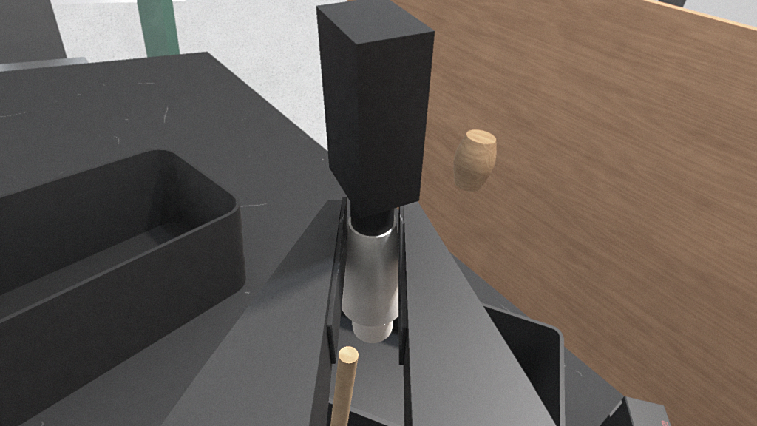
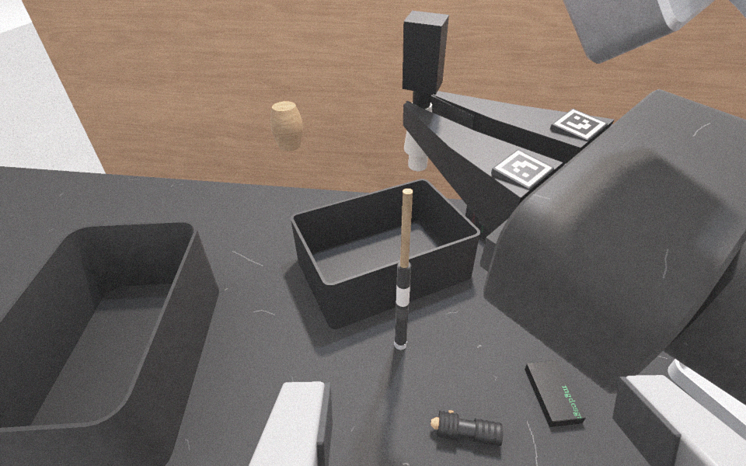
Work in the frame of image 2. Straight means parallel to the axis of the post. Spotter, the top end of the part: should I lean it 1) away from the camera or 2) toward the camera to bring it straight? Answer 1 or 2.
1
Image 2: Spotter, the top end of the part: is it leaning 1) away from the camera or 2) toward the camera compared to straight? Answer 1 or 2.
2
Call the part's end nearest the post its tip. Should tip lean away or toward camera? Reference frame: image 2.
toward
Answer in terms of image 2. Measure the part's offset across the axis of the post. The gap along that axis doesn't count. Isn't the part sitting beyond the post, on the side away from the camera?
Yes
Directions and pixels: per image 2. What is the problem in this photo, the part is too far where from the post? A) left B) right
B
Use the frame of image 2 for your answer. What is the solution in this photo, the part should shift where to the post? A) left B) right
A
